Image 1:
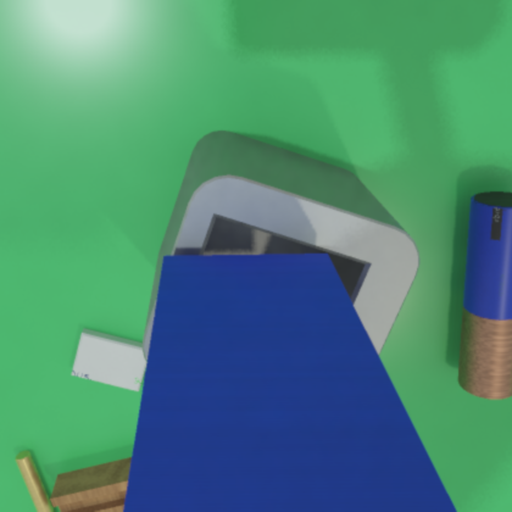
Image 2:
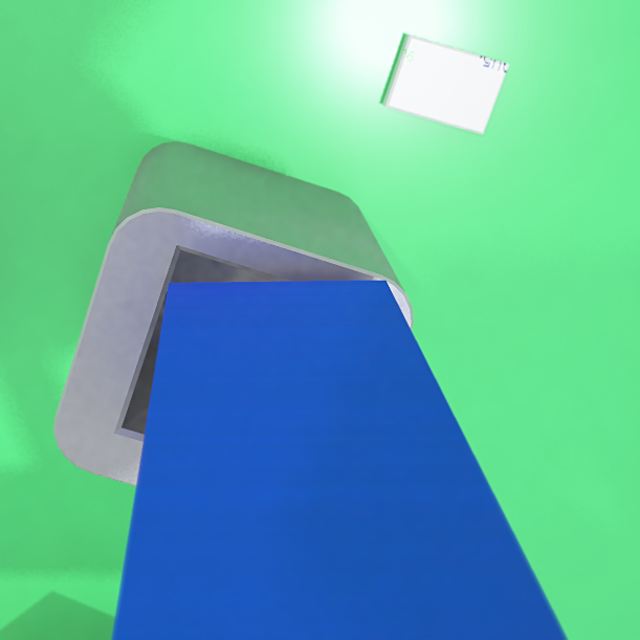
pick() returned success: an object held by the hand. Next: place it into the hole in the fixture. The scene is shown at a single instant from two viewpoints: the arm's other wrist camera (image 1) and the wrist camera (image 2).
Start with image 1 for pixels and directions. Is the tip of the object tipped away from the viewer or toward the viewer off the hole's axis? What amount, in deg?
0 degrees

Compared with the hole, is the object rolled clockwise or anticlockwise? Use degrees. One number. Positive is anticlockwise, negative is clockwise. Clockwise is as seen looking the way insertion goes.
+19

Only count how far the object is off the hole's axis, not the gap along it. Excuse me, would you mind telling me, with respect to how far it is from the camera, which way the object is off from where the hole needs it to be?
Too far from the camera

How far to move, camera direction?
1 mm toward the camera.
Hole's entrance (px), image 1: (264, 311)
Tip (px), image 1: (245, 328)
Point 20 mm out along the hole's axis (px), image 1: (273, 352)
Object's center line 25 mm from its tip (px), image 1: (252, 386)
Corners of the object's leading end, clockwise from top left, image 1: (163, 255), (327, 253), (321, 396), (168, 398)
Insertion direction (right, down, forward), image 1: [0.00, -0.30, 0.95]
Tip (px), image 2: (276, 379)
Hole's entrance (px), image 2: (246, 373)
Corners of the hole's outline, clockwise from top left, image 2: (180, 251), (378, 313), (307, 484), (120, 430)
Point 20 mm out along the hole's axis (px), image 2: (250, 428)
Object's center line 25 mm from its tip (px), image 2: (286, 455)
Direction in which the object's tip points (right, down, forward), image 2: [0.00, -0.30, 0.95]
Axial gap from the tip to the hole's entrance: 6 mm
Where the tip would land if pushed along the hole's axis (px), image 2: (274, 365)
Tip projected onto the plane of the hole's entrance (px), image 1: (243, 317)
